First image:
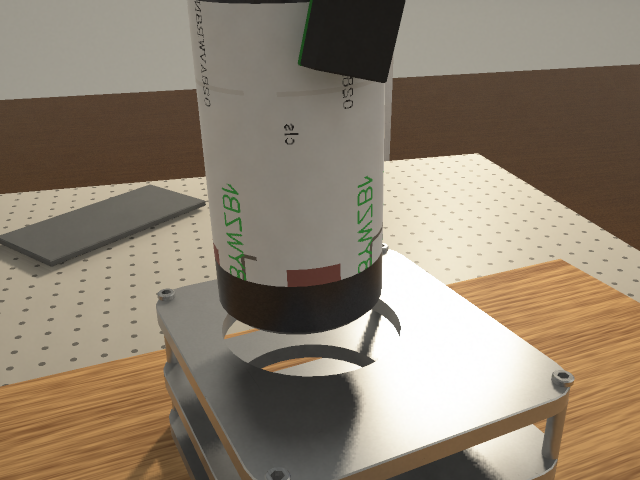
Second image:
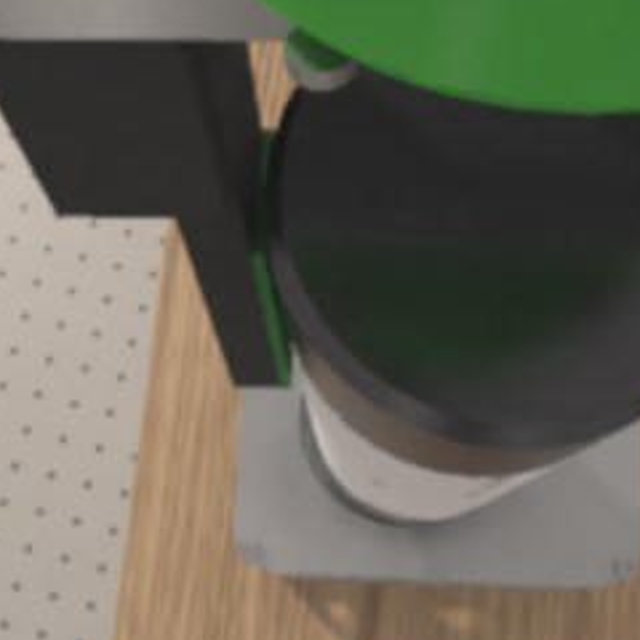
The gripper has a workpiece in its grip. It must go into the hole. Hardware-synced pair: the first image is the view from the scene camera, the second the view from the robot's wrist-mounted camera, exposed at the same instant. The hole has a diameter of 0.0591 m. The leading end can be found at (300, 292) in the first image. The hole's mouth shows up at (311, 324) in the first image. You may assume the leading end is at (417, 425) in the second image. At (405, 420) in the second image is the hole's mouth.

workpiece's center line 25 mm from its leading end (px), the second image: (427, 402)
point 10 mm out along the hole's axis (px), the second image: (407, 411)
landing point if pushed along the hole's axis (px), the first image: (301, 331)
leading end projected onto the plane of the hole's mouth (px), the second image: (413, 438)
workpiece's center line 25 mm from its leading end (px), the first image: (297, 220)
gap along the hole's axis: 14.2 mm
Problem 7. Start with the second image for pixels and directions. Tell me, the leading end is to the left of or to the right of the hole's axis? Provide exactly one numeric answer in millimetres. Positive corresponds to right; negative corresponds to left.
+2.3
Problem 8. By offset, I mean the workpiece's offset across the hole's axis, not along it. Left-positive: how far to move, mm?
2.3 mm
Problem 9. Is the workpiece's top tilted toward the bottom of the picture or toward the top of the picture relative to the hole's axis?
down
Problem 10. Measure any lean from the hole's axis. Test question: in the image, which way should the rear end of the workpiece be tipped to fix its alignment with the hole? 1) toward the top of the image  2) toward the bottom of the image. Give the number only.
1
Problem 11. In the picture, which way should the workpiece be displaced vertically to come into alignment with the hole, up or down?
Up
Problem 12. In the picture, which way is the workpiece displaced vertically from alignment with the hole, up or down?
Down
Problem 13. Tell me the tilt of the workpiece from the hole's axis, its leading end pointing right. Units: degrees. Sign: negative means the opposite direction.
-1
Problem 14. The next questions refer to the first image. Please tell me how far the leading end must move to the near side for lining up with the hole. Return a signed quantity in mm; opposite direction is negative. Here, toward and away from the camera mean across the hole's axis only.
-4.3
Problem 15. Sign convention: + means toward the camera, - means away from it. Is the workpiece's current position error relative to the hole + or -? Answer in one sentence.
The error is +.
